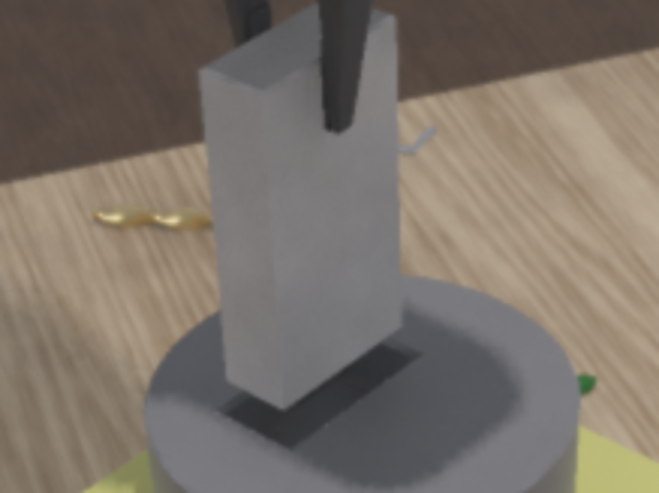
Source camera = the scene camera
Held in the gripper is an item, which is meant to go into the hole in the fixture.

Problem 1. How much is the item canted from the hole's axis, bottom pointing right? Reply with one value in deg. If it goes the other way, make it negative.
0
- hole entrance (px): (320, 382)
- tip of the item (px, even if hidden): (315, 356)
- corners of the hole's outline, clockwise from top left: (223, 409), (349, 322), (415, 354), (289, 445)
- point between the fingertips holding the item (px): (299, 112)
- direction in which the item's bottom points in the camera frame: [0.06, 0.73, 0.69]
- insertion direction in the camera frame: [0.06, 0.73, 0.68]
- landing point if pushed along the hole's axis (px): (316, 384)
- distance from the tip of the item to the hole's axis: 1.4 mm
